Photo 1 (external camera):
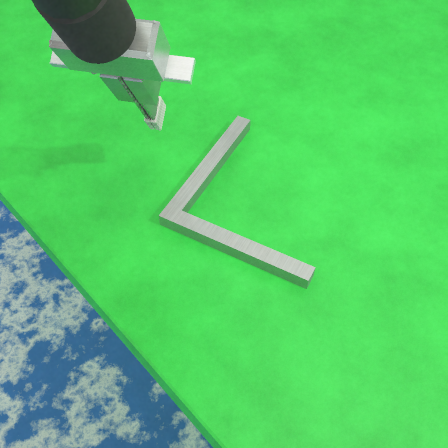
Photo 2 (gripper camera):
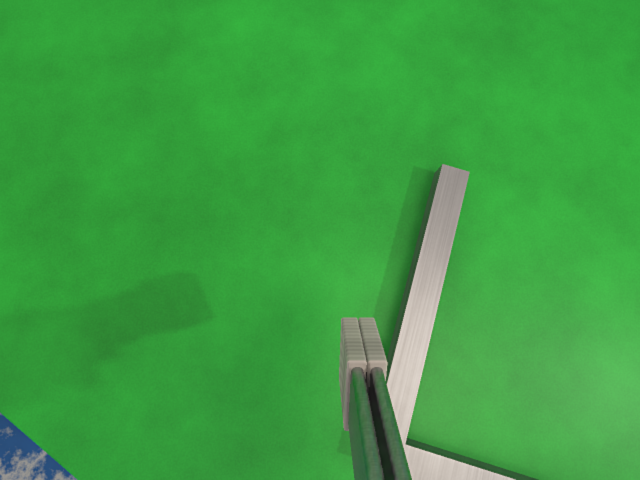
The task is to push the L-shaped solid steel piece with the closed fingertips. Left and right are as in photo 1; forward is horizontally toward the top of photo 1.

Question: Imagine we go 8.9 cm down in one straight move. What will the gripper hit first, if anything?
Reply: The table
